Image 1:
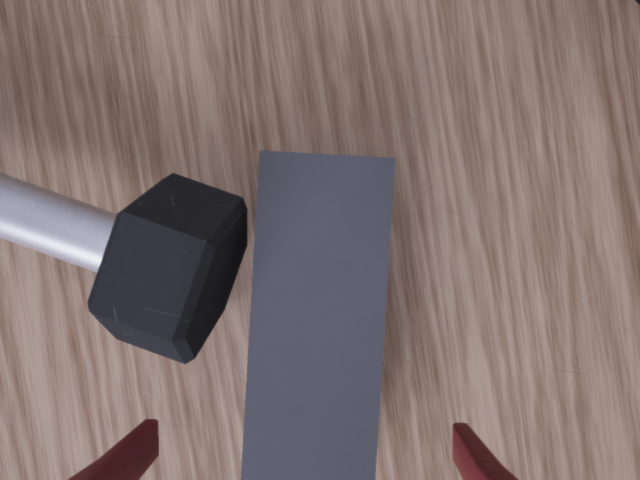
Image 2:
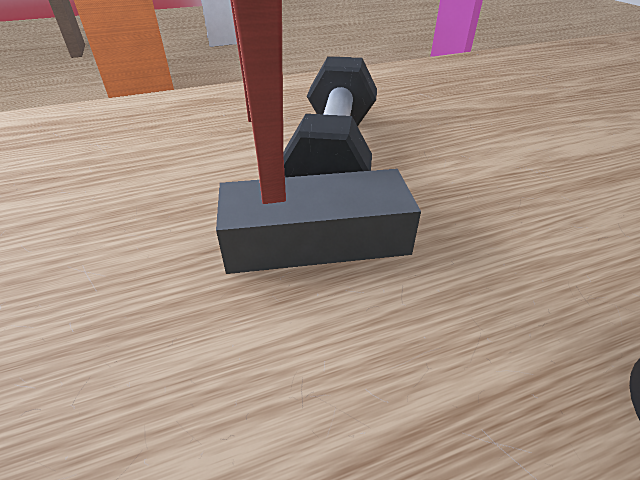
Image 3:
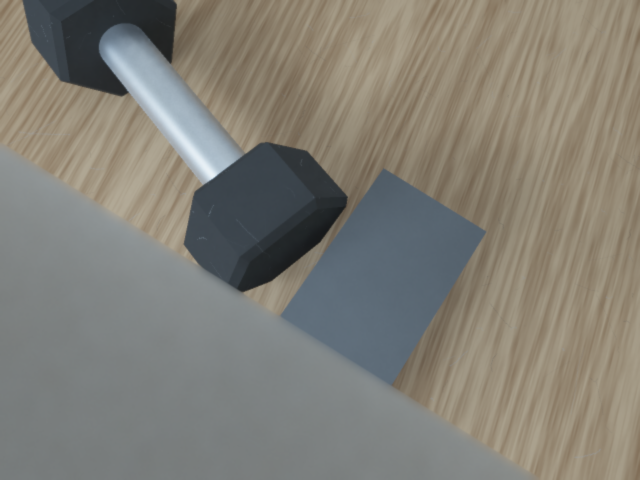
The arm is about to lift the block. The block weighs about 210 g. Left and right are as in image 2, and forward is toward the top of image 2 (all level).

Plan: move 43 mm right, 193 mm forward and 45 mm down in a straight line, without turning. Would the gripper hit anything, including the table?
Yes
